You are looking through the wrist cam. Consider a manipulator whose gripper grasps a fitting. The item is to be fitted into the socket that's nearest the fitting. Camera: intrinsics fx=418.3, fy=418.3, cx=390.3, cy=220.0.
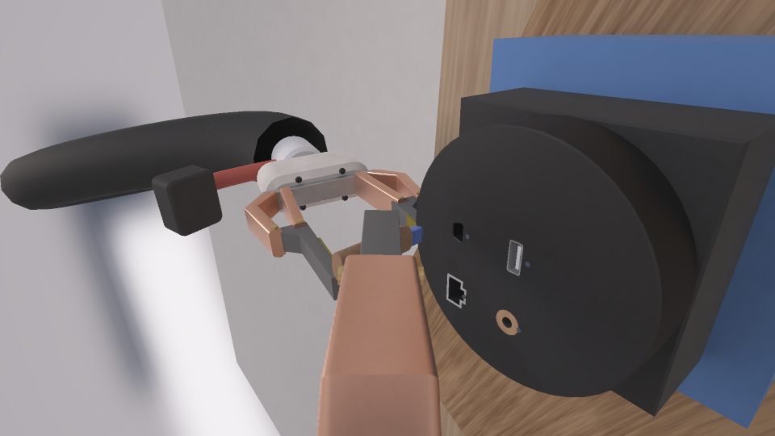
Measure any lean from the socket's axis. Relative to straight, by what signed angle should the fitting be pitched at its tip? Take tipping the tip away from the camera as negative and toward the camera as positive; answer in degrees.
+2°
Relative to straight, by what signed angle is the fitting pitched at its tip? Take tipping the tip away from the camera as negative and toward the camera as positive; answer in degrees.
-2°
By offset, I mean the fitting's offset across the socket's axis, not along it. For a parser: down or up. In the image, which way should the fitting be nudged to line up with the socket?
down
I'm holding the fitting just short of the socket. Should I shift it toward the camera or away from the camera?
I should shift it toward the camera.
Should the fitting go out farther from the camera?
No
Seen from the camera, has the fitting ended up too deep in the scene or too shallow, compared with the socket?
Too deep
